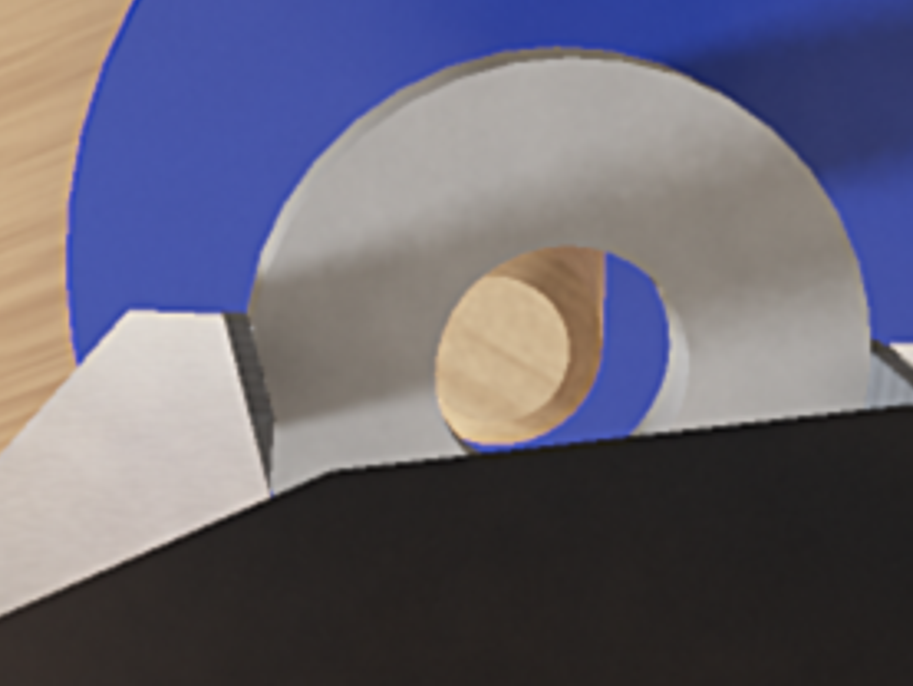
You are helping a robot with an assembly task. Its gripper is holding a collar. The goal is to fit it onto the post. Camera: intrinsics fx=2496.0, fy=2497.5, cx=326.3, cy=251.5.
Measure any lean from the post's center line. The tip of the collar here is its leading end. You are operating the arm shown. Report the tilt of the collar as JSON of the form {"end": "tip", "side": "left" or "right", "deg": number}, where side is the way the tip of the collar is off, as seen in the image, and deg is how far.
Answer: {"end": "tip", "side": "left", "deg": 12}
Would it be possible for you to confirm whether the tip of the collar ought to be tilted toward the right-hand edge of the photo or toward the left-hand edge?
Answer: It ought to be tilted toward the right-hand edge.
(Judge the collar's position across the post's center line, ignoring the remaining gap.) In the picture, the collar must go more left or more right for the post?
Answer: More left
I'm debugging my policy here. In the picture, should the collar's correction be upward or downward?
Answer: Downward
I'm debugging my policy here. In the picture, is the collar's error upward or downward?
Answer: Upward
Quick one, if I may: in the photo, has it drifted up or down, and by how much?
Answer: Up, 3.1 mm
